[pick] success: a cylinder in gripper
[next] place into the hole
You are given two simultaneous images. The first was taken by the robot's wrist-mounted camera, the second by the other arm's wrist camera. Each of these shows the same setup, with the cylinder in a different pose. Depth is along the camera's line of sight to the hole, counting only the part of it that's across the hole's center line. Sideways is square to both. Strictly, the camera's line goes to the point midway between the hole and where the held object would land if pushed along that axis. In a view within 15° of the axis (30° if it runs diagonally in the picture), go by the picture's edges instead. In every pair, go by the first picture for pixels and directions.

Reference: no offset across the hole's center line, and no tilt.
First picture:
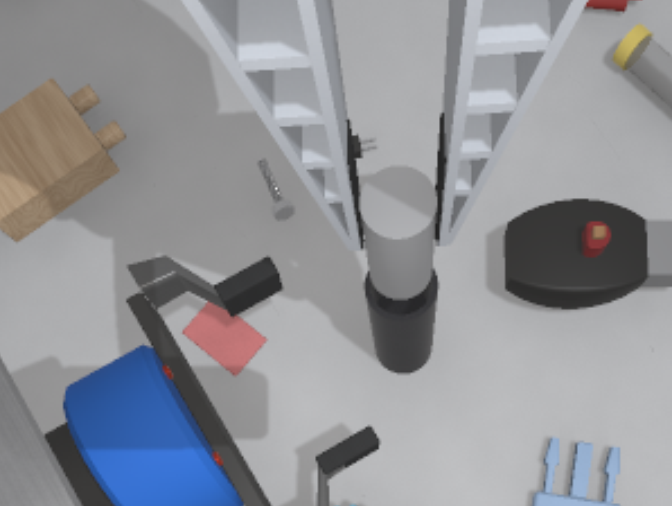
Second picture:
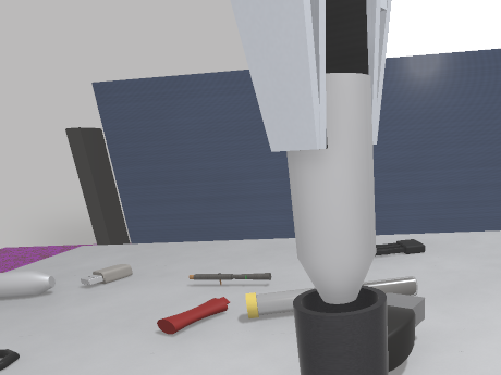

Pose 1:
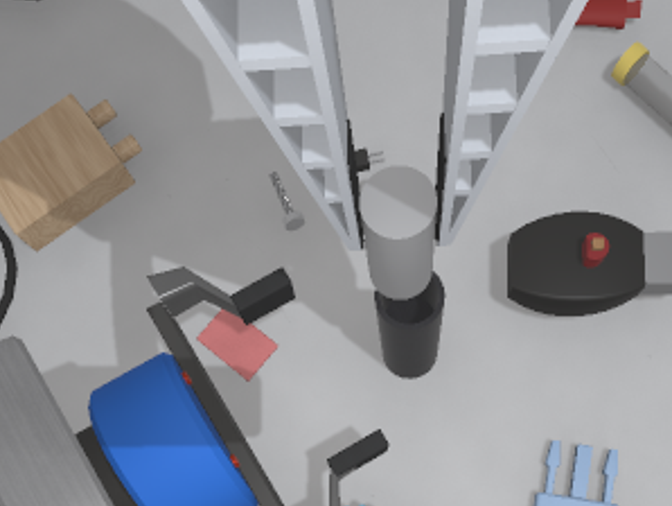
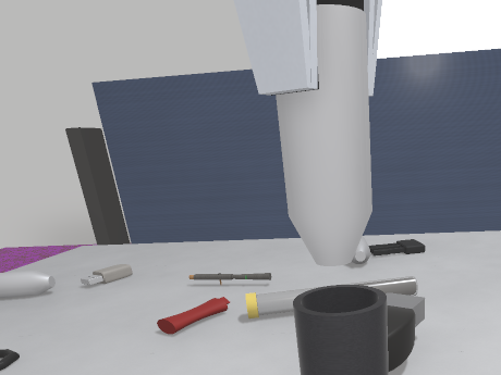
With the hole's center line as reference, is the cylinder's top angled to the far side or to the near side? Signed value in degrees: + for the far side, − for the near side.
0.0
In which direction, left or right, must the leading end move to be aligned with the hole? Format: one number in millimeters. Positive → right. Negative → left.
2.8
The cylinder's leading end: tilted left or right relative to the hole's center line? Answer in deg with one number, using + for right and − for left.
0.0
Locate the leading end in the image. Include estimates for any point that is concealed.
[401, 285]
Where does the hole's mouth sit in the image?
[409, 295]
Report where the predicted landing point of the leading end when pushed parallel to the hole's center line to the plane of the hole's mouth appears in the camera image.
[401, 298]
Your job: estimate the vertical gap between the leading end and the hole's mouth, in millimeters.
10.7

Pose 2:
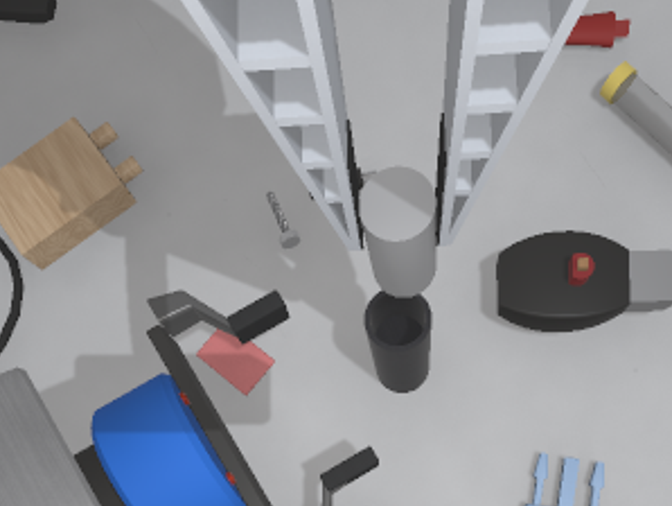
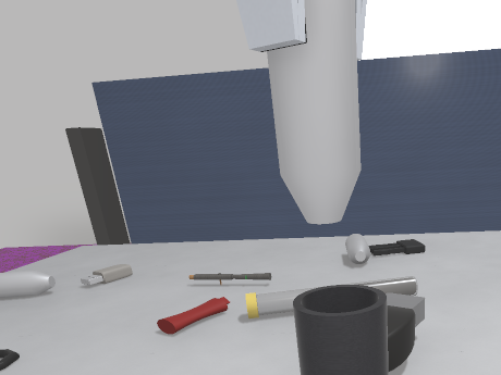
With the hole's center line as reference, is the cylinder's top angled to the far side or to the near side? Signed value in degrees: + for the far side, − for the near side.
-1.1
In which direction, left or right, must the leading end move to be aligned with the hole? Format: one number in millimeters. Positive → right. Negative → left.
-3.8
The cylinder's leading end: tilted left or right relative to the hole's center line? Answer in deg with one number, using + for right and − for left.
1.6
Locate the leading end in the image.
[406, 281]
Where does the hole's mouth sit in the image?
[397, 318]
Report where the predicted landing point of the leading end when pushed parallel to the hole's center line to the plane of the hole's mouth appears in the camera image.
[407, 304]
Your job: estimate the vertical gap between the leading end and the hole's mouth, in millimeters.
19.4

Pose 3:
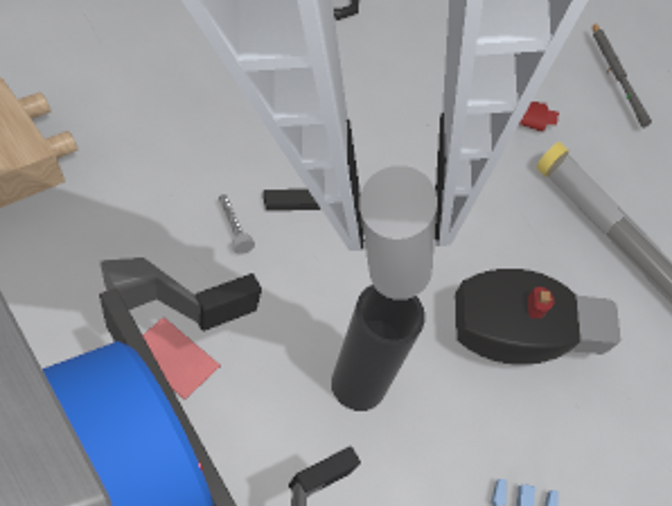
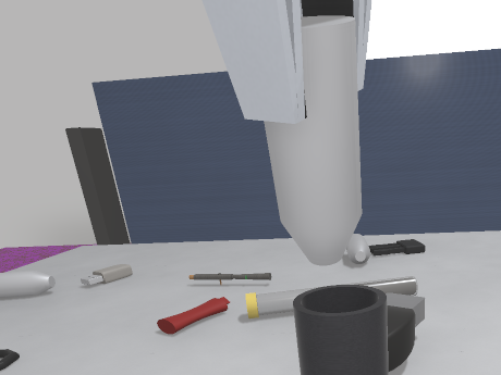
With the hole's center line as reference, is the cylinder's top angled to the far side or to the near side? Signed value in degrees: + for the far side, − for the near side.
-13.8
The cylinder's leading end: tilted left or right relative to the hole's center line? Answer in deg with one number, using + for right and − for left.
10.5
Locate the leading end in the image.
[401, 285]
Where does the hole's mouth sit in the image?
[390, 312]
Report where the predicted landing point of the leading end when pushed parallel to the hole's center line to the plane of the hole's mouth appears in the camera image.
[393, 302]
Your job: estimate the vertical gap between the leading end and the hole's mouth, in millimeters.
10.7

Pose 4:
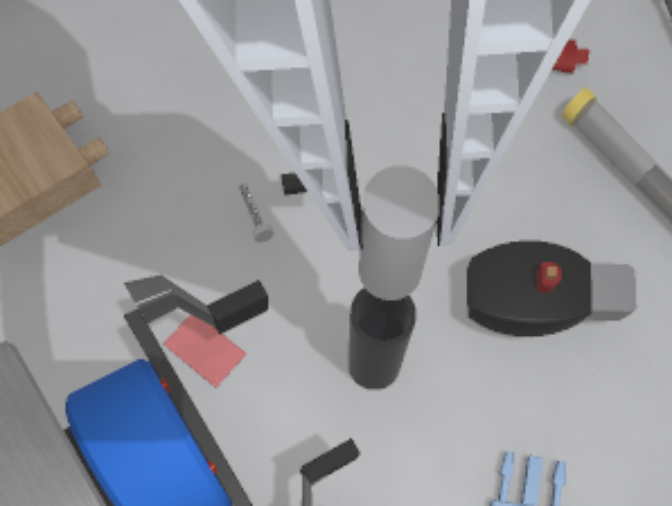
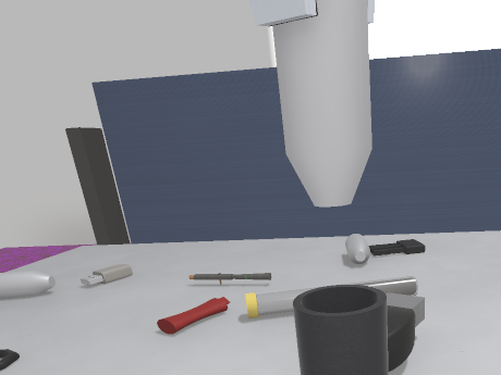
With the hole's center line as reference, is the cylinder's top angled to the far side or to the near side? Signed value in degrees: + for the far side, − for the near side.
0.2
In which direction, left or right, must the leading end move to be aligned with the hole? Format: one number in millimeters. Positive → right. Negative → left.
0.3
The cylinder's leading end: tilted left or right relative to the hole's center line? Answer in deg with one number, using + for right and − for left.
0.1
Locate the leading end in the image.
[387, 286]
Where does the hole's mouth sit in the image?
[383, 313]
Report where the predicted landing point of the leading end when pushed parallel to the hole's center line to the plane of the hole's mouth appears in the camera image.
[382, 313]
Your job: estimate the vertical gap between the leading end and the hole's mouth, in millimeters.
24.1
